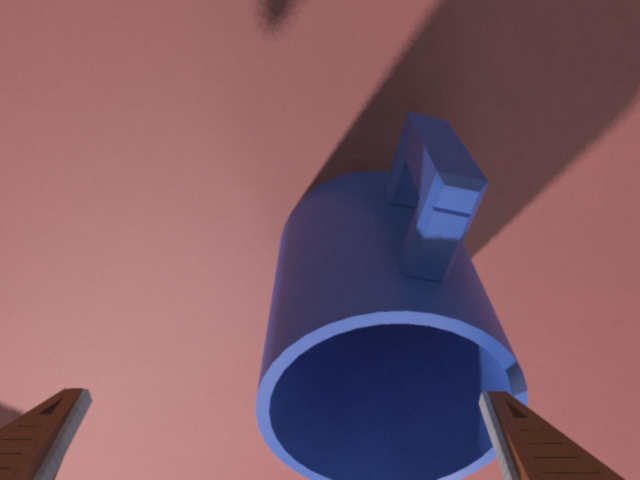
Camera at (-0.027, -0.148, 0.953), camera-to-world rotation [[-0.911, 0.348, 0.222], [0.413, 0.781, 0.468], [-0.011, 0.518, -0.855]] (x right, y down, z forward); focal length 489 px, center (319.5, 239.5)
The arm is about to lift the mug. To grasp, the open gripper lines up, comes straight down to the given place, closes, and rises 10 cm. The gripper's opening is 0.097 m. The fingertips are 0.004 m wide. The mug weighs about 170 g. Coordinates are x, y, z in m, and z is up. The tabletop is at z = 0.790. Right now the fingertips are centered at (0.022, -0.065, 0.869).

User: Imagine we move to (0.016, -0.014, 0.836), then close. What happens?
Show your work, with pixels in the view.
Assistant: Open fingertips: (233, 408) and (509, 410)
Their height above the table: 0.046 m
Way in: clear.
The fingers overlap it by 0.032 m from their tips.
They meet a corner or a slope.
That's too steep for friction to hold.
Answer: It slips out as the fingers close.
